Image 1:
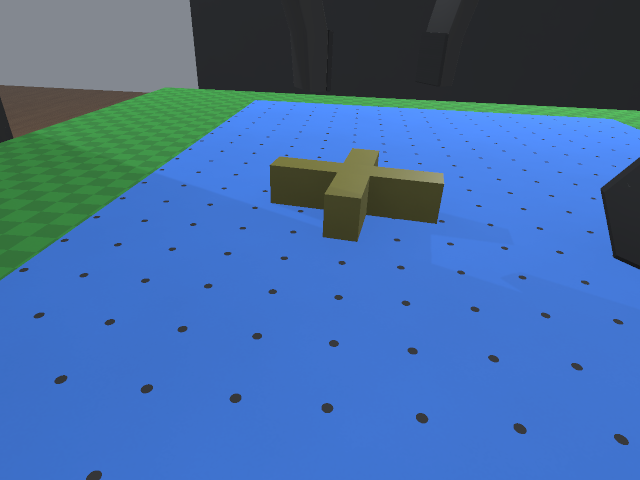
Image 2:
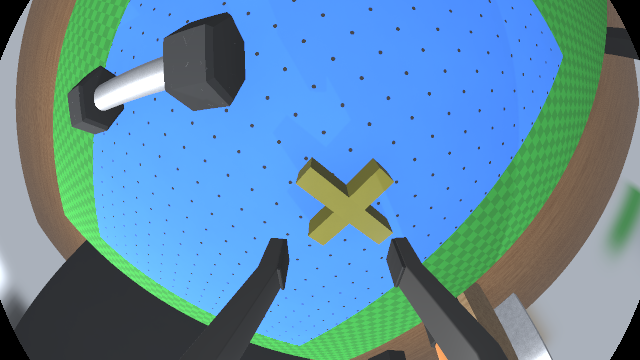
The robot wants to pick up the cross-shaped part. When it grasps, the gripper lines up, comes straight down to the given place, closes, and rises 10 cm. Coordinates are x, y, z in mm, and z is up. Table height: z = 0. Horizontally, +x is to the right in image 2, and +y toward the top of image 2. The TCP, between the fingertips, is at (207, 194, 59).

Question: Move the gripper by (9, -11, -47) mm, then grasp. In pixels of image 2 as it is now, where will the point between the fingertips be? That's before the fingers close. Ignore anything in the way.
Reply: (346, 219)

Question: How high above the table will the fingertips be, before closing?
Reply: 12 mm

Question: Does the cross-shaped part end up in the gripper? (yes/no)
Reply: no

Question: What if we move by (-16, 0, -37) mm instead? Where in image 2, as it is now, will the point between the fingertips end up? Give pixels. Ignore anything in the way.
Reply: (313, 214)

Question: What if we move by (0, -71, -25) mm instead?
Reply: (332, 288)

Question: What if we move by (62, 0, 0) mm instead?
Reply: (436, 244)

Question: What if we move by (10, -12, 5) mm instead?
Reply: (355, 270)
